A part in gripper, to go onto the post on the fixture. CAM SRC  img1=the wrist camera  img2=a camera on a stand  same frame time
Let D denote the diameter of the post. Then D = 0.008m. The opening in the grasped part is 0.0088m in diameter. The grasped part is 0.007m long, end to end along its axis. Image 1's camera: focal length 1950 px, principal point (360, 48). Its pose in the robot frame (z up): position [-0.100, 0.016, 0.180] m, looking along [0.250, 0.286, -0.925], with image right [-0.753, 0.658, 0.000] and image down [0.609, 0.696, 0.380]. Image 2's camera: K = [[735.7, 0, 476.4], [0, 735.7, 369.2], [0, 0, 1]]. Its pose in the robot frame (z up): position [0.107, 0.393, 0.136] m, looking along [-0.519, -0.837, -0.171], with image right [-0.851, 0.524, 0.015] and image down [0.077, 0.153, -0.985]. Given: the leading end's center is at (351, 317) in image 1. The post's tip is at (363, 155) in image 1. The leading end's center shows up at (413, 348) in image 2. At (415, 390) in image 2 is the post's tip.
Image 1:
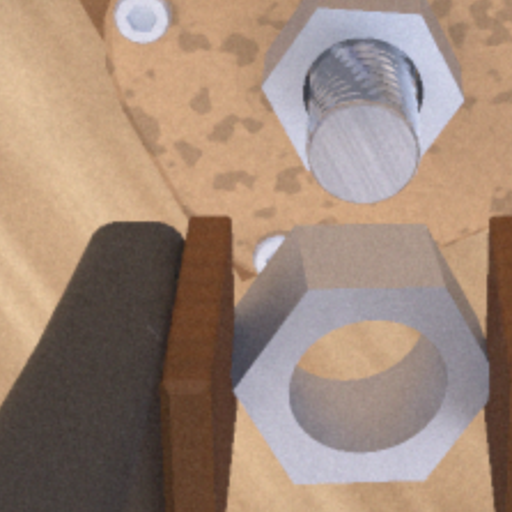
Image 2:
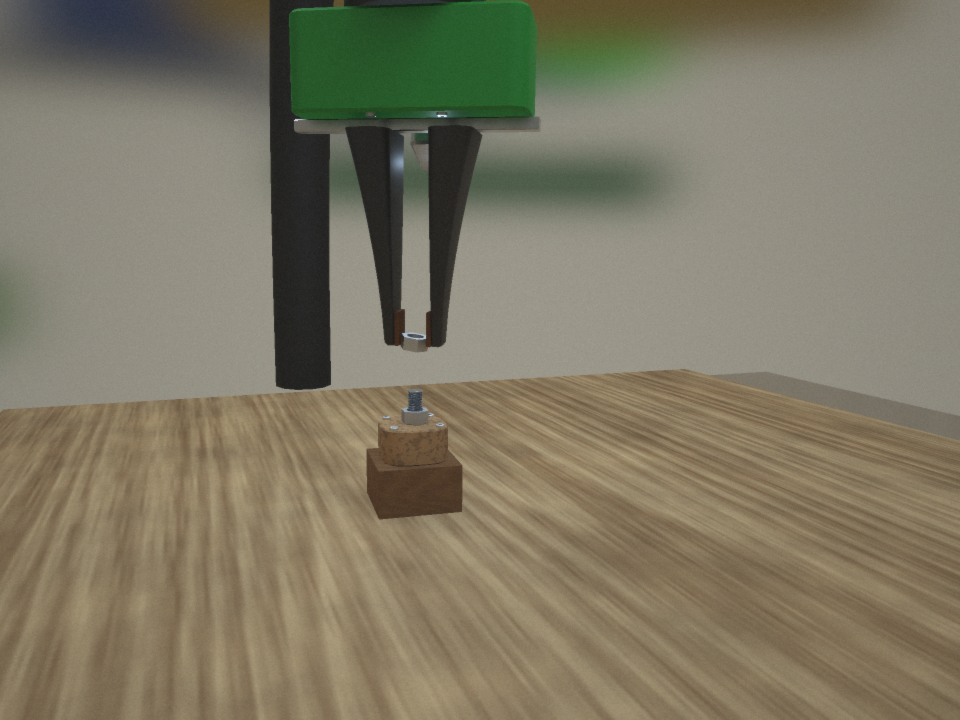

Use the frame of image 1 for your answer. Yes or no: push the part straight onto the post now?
No. Tilt the part's rear end 8° to the left and 4° toward the viewer, pivoting on its leading end. Shift the part 0.7 mm to the right. Then slide it straight on.
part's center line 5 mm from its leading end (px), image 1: (363, 368)
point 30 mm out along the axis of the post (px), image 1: (364, 397)
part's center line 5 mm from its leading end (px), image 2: (414, 339)
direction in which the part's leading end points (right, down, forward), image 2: [-0.14, 0.95, 0.26]
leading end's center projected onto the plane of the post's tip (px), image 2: (413, 390)
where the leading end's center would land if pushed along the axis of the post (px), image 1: (352, 155)
